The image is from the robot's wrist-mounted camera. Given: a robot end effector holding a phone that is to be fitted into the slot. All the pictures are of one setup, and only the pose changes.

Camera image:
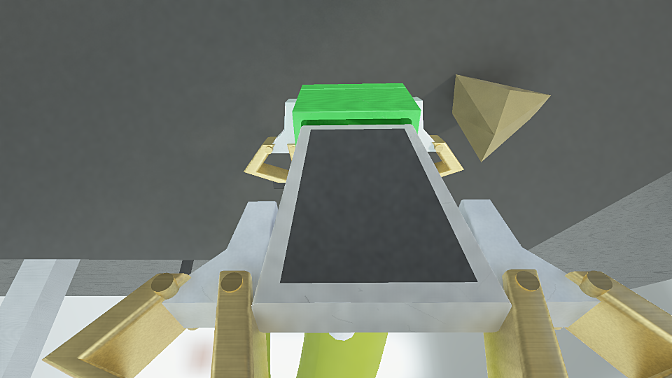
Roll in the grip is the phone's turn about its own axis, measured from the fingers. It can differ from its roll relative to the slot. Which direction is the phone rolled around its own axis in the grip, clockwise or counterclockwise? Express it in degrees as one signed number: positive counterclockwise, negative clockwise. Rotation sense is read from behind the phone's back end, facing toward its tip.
0

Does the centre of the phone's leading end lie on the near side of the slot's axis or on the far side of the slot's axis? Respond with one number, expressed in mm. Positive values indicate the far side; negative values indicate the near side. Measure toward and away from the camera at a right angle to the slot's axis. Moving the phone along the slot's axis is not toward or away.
0

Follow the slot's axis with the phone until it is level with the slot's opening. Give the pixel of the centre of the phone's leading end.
(356, 130)

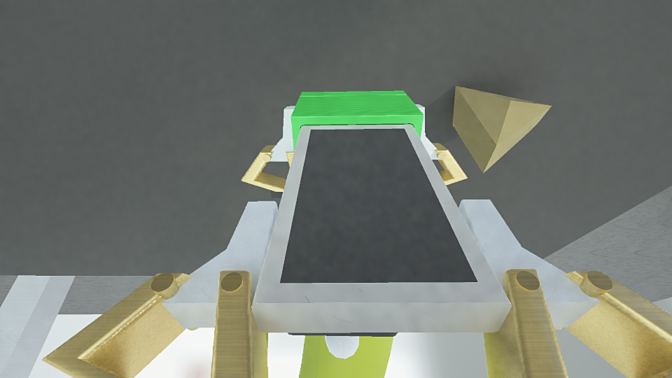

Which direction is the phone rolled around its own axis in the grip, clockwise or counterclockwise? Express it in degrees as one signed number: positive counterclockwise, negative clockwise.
0

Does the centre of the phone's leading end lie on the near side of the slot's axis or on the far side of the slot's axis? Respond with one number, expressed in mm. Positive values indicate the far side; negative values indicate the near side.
0

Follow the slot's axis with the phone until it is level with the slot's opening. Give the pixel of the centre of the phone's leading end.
(356, 135)

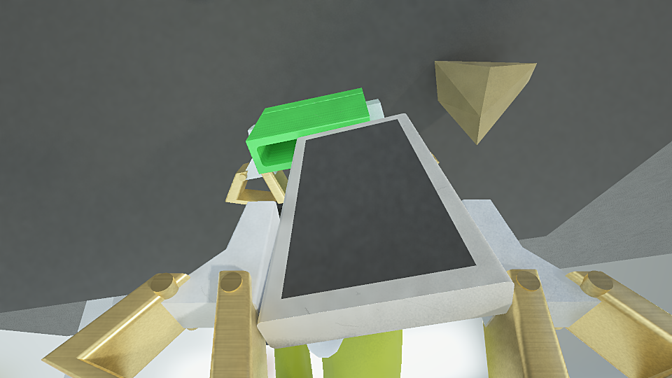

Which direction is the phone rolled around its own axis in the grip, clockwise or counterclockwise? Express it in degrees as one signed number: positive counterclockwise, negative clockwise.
12

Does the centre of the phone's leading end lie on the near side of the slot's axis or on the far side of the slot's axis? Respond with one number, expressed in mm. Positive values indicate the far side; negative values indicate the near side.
-8

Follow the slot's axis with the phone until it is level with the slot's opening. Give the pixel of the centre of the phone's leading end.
(352, 133)

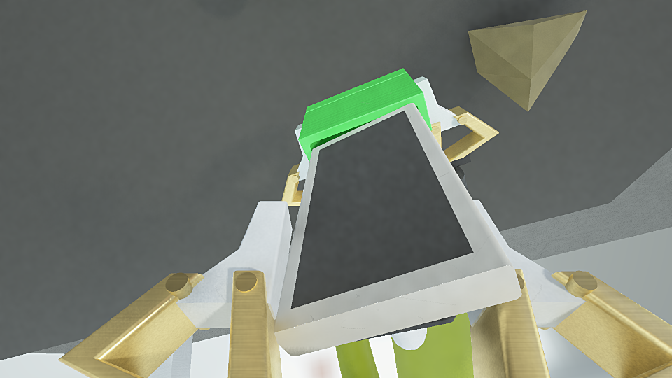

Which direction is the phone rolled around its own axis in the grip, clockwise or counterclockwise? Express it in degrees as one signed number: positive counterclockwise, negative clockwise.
26

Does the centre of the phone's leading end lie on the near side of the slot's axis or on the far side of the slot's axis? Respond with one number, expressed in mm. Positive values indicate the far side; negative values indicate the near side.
0

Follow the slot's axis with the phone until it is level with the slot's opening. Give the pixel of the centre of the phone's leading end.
(364, 135)
